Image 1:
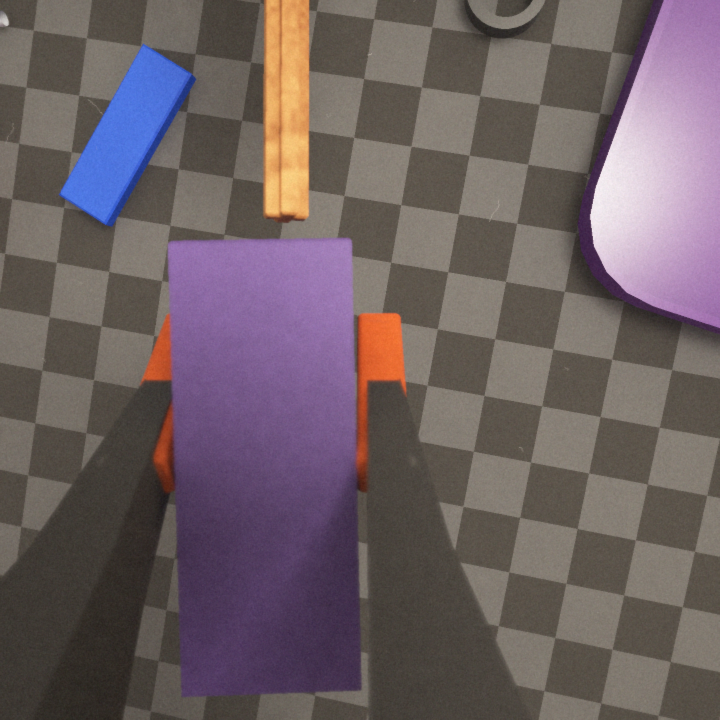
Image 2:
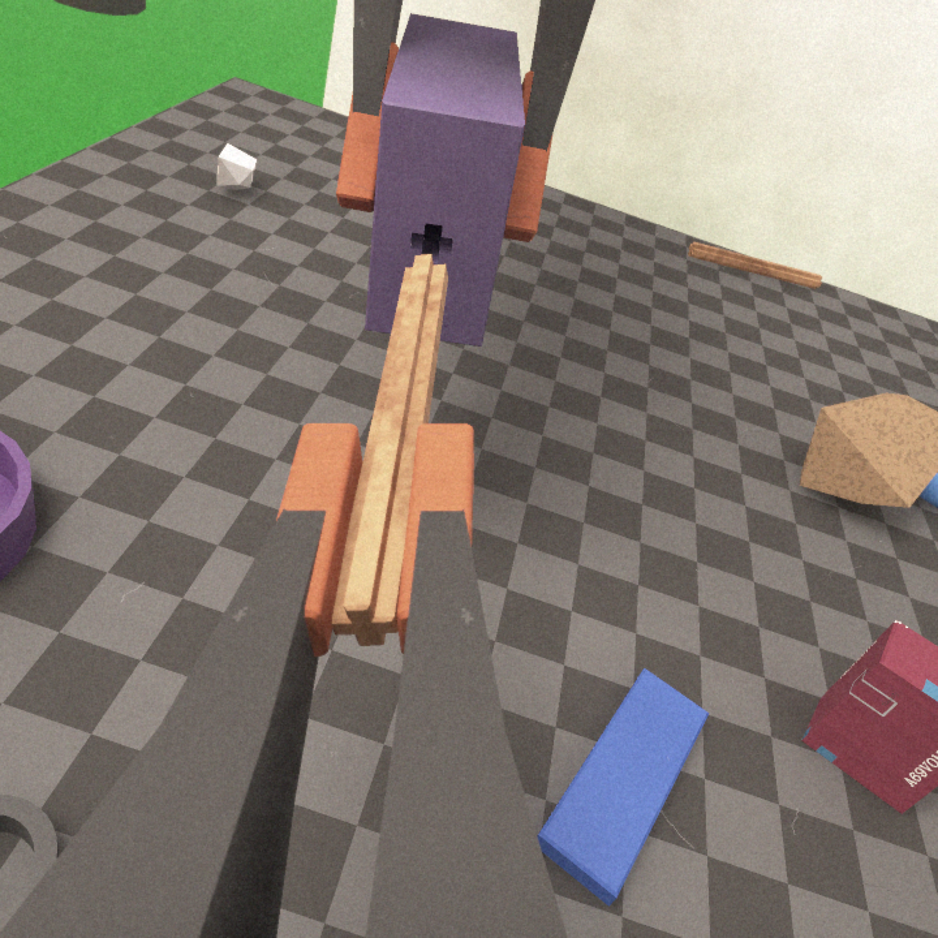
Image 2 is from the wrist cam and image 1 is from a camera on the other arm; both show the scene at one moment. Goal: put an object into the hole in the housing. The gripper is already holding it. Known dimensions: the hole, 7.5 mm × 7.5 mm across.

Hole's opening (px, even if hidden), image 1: (285, 261)
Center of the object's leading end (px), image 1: (285, 218)
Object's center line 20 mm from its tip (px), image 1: (286, 100)
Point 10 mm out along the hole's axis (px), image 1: (283, 201)
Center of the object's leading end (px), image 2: (427, 272)
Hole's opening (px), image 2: (431, 243)
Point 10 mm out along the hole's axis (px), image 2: (428, 270)
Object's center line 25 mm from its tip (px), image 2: (412, 354)
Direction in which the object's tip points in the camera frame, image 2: [0.05, -0.68, 0.73]
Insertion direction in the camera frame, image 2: [0.02, -0.66, 0.75]
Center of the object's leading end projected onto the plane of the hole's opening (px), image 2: (429, 252)
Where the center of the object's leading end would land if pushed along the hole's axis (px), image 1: (286, 262)

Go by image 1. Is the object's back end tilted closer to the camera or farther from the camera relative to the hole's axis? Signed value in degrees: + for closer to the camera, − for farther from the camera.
-1

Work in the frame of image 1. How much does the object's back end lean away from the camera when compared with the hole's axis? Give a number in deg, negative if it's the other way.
1

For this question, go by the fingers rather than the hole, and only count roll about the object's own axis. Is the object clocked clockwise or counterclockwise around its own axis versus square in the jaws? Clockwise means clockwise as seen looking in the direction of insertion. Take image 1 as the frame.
Counterclockwise

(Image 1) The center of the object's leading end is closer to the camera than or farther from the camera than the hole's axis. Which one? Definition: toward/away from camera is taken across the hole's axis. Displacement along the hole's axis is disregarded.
Farther

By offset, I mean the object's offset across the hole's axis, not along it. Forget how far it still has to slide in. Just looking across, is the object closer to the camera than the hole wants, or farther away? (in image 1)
farther away

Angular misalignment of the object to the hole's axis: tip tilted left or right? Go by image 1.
Left

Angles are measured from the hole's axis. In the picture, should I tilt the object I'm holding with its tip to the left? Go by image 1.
No

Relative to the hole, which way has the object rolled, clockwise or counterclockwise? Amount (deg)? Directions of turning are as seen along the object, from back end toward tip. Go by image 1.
16 degrees counterclockwise

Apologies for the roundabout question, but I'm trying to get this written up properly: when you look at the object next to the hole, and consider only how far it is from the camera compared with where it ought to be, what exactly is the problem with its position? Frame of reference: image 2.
It's too far from the camera

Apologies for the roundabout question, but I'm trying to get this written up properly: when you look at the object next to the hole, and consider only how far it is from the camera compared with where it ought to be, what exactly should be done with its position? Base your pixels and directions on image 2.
Move it closer to the camera

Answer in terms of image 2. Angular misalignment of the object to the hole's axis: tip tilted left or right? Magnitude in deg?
1 degree right
